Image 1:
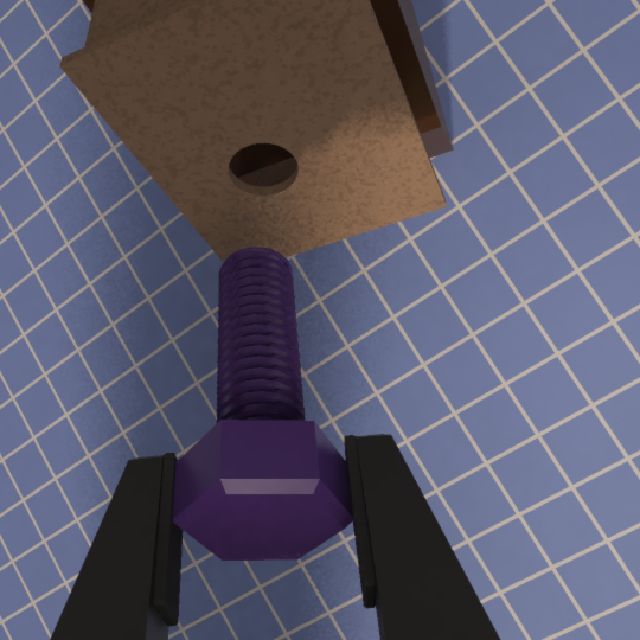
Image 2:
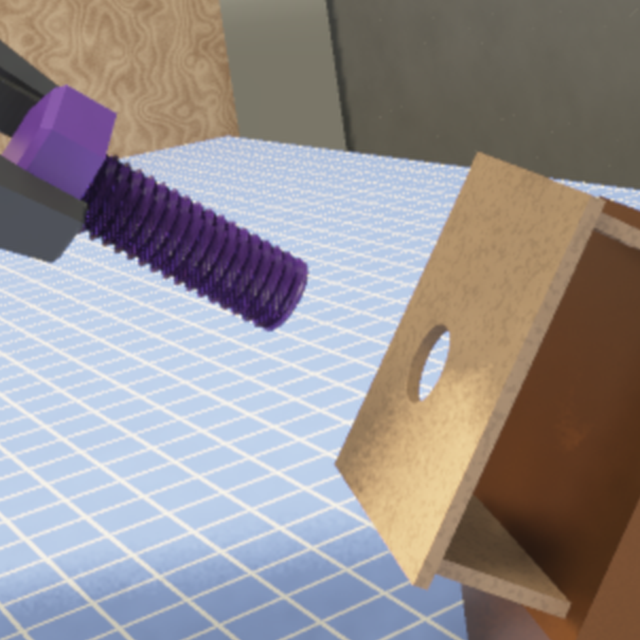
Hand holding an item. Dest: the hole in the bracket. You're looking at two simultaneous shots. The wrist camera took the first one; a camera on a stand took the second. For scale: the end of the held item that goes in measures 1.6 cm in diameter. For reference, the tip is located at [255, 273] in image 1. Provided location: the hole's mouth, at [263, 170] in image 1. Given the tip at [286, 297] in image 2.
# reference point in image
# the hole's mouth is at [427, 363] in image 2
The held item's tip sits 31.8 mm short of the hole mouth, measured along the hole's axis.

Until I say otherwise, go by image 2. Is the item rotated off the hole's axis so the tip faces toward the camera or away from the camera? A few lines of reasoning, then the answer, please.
If it were straight, the item would be seen about 75° from end-on
It's seen about 69° from end-on
Its rear end leans 75 - 69 = 6° toward the camera, so its tip points away from the camera
Final answer: Away

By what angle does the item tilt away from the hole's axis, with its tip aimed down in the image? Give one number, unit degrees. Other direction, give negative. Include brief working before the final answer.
Tip at [286, 297]
50 mm back along its center line: [56, 171]
If it were straight, that would be at [39, 196]
The difference has a component of 29.2 px up in the image
At about 5.62 px/mm, that's 29.2 / 5.62 = 5.2 mm
Its rear end leans asin(5.2 / 50) = 6° that way, so its tip points down in the image
Final answer: 6

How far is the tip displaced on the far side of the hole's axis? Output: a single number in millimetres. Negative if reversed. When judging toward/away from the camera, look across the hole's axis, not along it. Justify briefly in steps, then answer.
Image 2: tip at [286, 297], hole at [427, 363]
Image 1: tip at [255, 273], hole at [263, 170]
Let g be the gap along the axis, d the offset away from image 2's camera, and s the offset downward in image 2
s ≈ -1.6 mm
In image 2 it looks 30.0 mm out along the axis: 0.93 g + 0.37 d = 30.0
In image 1 it looks -1.9 mm across the axis (right is positive): -0.84 d + 0.55 s = -1.9
Solving: g = 31.8 mm, d = 1.2 mm
Final answer: 1.2

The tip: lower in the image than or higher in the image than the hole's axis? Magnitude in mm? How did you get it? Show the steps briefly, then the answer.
Tip at [286, 297], hole at [427, 363]
Gap along the axis ≈ 31.8 mm
Pushed straight in, it lands at [428, 354]
Its miss has a component of 8.2 px up in the image
Scale that way ≈ 5.03 px/mm
Offset = 8.2 / 5.03 = 1.6 mm
Final answer: Higher, 1.6 mm
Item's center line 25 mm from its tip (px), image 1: [259, 364]
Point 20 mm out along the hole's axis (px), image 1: [264, 233]
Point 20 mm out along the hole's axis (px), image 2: [339, 327]
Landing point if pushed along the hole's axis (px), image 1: [255, 168]
